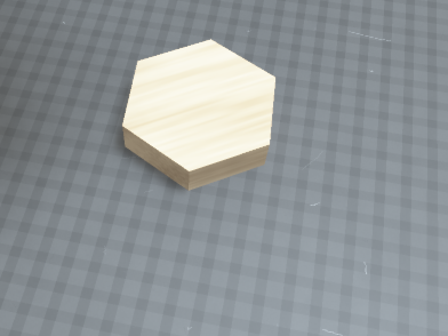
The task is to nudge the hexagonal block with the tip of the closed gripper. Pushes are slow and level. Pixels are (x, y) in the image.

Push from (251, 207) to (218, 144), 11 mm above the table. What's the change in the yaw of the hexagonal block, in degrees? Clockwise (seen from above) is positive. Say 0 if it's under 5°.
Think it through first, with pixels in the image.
In the image, it goes mostly up.
The center of mass is at (200, 112).
The push's line passes through the center of mass.
Pushing up, through the center of mass, slides it with almost no turn.
Answer: 0
